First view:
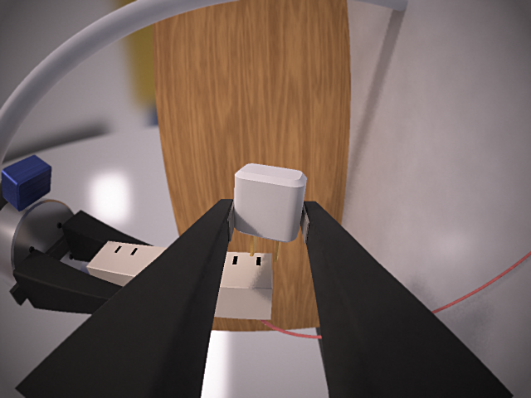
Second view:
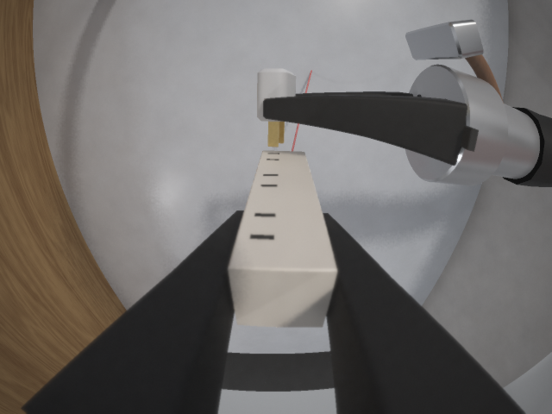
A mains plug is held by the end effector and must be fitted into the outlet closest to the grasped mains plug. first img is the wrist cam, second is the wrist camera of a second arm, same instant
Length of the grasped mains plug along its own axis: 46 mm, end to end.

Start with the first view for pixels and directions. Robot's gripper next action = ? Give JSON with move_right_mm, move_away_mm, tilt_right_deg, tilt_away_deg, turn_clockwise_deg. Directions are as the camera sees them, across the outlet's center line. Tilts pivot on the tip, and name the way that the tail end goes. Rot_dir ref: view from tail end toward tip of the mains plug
{"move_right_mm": -9.5, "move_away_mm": 1.9, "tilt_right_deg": -3, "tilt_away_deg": 0, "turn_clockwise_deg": -15}
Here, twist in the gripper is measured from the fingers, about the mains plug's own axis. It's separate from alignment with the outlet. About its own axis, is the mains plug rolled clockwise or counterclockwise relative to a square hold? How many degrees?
15° clockwise
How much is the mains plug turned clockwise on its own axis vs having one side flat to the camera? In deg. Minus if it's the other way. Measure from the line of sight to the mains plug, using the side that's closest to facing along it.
+13
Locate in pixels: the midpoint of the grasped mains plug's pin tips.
(264, 256)
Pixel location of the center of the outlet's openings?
(246, 260)
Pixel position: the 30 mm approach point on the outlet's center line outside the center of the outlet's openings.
(245, 212)
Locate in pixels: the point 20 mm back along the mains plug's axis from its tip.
(267, 223)
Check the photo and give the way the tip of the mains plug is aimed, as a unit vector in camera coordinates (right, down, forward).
[-0.07, 0.90, 0.43]
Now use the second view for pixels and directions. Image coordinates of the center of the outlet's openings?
(273, 156)
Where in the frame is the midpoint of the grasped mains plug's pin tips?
(276, 144)
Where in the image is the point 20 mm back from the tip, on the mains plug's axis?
(276, 113)
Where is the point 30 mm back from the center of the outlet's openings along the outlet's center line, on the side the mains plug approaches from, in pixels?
(273, 106)
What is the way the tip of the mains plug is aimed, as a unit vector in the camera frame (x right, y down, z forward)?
[-0.02, 0.90, 0.44]
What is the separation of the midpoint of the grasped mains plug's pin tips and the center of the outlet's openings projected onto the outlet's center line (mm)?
5
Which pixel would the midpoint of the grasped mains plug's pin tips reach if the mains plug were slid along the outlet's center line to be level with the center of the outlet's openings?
(276, 152)
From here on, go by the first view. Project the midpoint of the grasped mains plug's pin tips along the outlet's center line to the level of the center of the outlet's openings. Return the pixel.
(264, 263)
